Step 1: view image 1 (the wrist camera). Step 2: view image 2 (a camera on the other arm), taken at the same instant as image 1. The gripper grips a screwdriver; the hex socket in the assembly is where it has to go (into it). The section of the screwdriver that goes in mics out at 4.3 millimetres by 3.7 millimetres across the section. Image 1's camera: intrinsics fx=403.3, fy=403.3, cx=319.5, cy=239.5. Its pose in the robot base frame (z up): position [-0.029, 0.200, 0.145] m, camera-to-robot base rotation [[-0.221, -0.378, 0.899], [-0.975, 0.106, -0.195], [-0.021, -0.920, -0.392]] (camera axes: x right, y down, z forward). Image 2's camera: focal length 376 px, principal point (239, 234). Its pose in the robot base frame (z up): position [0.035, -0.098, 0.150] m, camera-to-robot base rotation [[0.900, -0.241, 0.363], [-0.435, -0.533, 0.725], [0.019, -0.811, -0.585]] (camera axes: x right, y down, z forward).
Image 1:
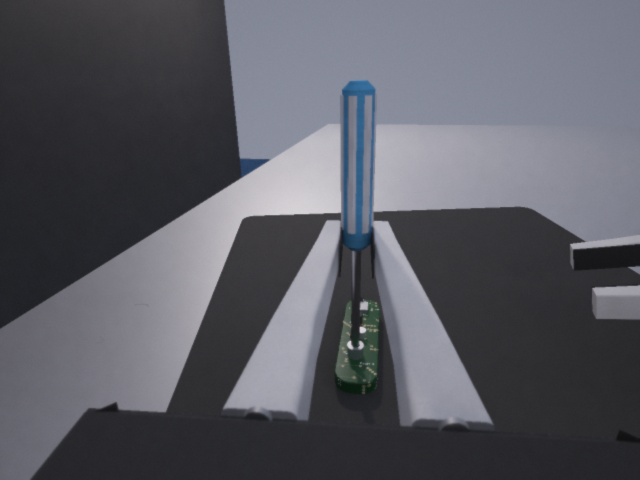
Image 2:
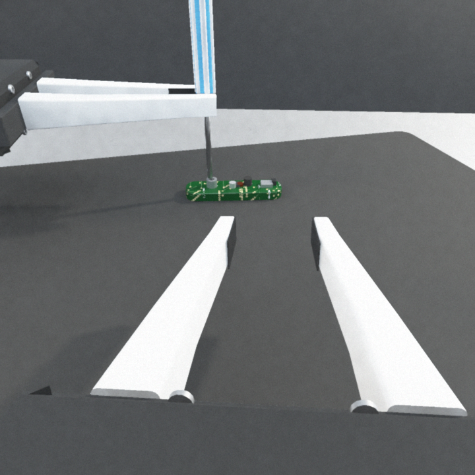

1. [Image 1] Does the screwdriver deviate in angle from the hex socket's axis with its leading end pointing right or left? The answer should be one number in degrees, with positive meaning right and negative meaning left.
0
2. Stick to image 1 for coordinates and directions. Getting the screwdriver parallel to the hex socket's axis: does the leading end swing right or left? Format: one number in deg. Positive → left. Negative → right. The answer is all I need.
0
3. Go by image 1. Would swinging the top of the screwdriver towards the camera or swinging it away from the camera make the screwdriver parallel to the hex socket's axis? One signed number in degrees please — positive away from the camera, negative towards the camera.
+1
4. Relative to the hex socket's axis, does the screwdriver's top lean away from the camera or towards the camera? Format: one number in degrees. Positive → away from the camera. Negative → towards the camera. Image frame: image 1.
-1
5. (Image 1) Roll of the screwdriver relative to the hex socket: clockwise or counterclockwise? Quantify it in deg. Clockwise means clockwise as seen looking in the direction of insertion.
Hard to tell from this view: somewhere between 7 degrees clockwise and 36 degrees counterclockwise. I'd look again from closer, or from another side.
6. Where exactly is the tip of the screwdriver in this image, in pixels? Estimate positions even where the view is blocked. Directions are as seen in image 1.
(355, 344)
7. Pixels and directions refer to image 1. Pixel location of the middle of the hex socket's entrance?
(355, 344)
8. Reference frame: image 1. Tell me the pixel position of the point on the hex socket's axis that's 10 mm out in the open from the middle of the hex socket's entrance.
(355, 328)
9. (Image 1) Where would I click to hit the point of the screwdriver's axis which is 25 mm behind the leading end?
(355, 302)
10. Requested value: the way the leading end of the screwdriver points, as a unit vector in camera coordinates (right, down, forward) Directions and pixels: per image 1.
[0.03, 0.91, 0.41]
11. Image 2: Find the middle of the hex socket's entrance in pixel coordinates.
(211, 179)
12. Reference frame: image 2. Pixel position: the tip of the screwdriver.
(210, 177)
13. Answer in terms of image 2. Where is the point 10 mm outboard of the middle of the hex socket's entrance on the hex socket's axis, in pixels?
(211, 167)
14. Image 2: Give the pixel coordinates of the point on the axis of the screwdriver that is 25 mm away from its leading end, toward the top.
(208, 147)
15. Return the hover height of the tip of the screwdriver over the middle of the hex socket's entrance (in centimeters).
0.13
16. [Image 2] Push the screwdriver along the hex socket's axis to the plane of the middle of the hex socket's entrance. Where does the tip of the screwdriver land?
(210, 179)
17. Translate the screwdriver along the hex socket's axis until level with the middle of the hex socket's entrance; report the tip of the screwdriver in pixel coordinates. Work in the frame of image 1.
(355, 346)
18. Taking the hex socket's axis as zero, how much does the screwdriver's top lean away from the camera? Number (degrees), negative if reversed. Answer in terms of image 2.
0
